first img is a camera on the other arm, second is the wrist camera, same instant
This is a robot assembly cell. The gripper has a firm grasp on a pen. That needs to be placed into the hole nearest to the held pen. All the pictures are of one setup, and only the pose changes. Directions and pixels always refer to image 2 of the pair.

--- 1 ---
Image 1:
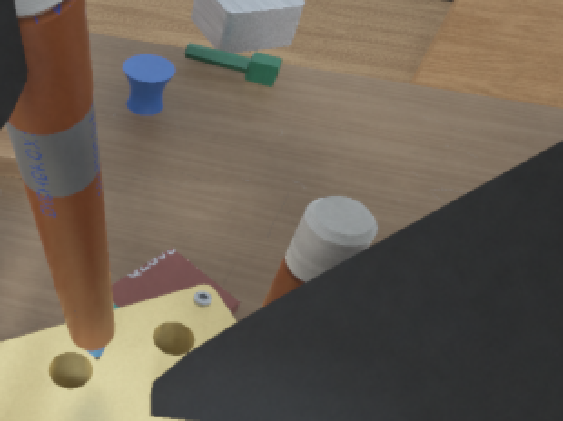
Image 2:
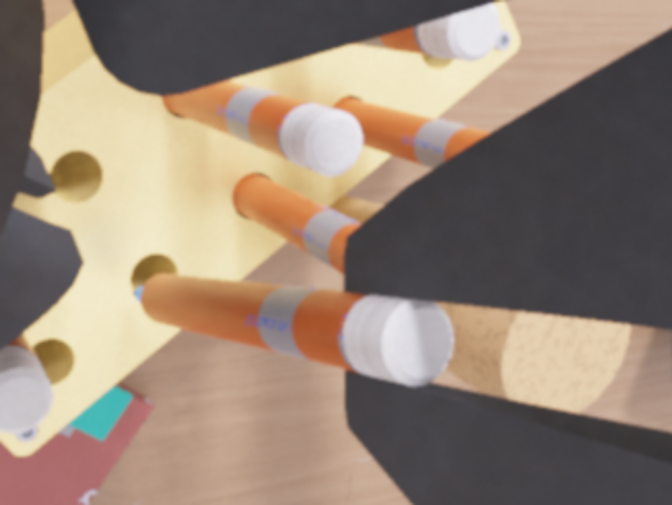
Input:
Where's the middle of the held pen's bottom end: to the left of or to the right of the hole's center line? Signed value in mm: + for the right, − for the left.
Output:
-6.8
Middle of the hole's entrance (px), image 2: (154, 277)
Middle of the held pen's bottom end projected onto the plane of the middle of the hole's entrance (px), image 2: (125, 284)
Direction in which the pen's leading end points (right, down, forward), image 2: [-0.44, 0.00, 0.90]
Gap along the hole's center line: 6.6 mm

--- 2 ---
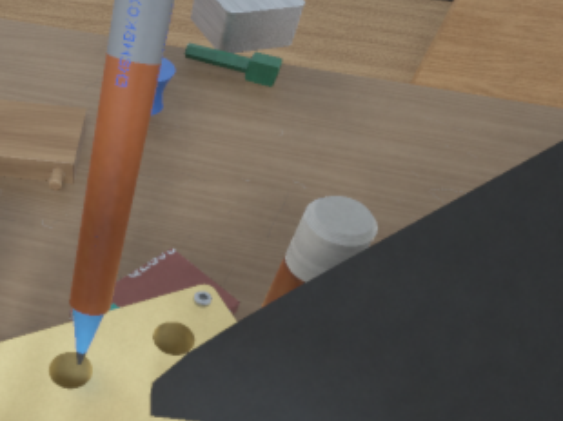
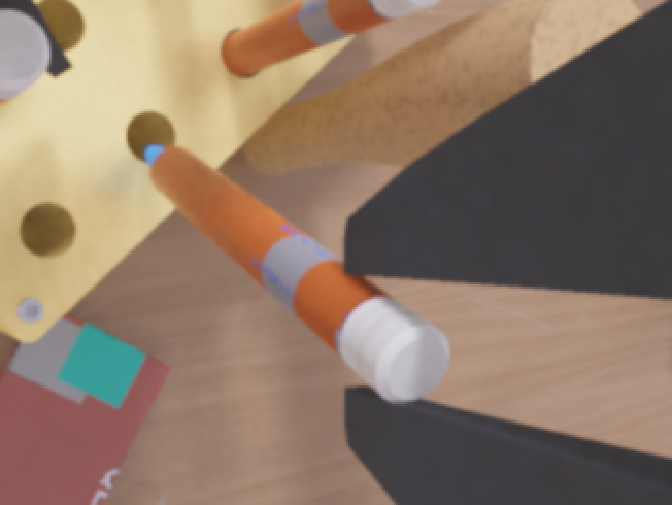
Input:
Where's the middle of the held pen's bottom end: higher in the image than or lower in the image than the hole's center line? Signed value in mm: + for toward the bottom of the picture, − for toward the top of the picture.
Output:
1.9
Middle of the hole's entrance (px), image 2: (151, 137)
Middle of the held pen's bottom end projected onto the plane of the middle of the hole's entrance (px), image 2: (145, 148)
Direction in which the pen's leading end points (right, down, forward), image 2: [-0.41, -0.34, 0.85]
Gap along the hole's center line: 0.3 mm

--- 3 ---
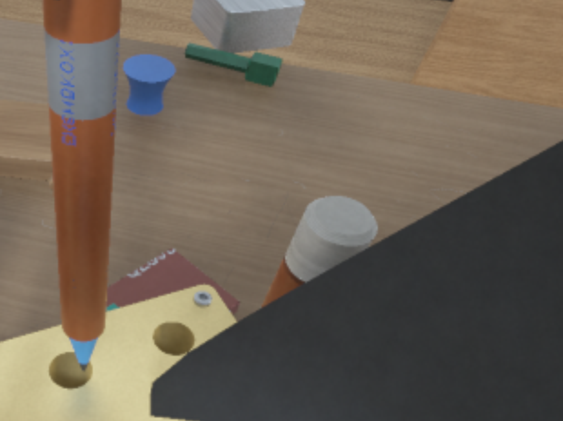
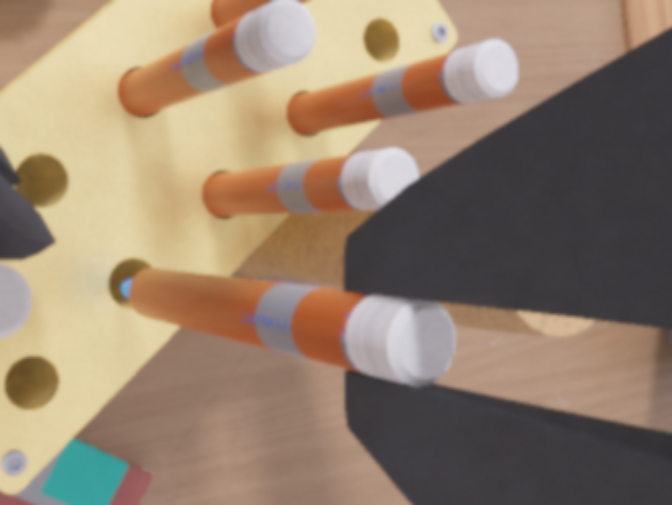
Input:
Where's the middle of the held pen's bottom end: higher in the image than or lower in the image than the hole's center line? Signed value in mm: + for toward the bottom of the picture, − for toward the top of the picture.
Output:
1.2
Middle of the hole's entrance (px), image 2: (133, 283)
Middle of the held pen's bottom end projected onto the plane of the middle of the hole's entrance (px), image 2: (118, 286)
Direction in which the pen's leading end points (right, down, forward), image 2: [-0.48, -0.01, 0.88]
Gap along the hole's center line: 1.3 mm

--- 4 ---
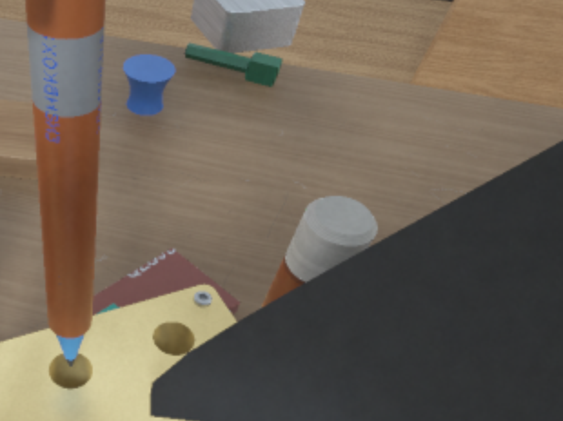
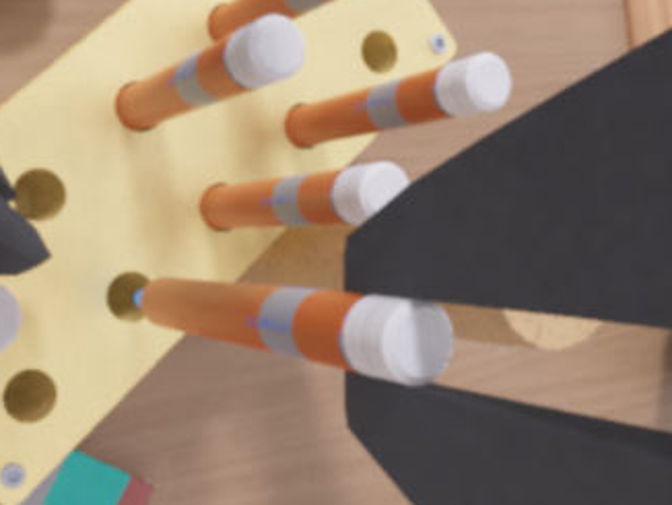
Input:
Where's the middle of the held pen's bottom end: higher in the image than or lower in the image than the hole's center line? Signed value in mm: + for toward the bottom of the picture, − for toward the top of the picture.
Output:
-0.1
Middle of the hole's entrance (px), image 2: (131, 296)
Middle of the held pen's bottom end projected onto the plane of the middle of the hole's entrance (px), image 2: (130, 296)
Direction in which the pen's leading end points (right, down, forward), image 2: [-0.44, 0.01, 0.90]
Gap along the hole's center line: 2.4 mm
